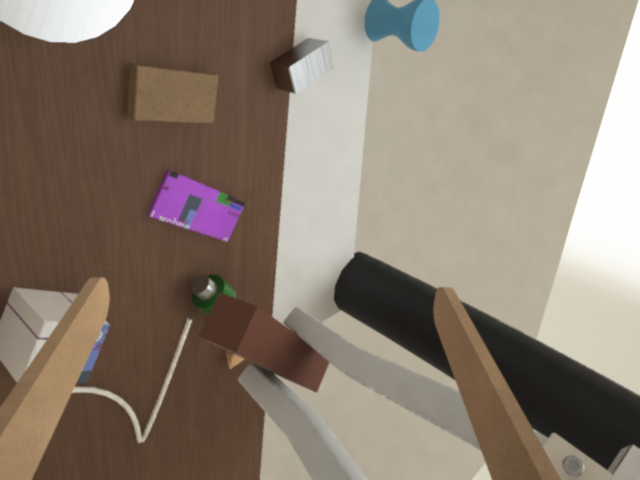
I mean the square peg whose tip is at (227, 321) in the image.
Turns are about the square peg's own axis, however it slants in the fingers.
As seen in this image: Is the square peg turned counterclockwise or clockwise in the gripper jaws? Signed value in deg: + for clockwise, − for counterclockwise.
-17
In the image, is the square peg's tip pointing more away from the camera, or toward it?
Toward
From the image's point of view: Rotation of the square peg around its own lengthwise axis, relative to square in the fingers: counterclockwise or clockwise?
Counterclockwise
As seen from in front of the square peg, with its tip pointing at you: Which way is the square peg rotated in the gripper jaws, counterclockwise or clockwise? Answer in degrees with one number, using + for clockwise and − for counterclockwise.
-17
